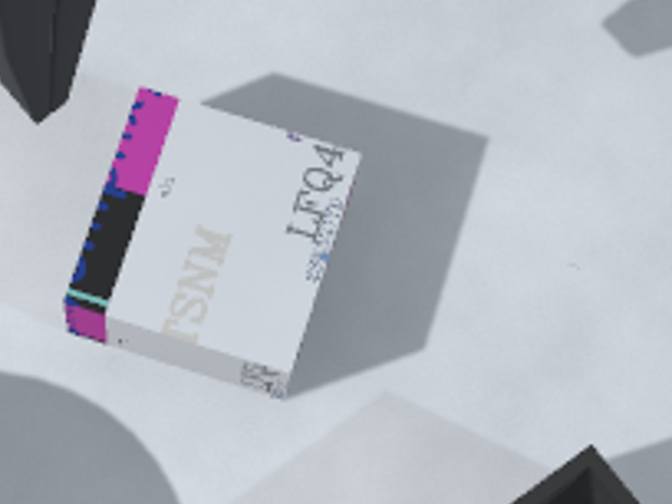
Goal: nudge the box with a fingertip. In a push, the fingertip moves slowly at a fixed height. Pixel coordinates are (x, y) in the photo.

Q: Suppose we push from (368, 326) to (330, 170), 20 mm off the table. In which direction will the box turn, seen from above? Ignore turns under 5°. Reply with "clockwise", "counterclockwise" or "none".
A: counterclockwise
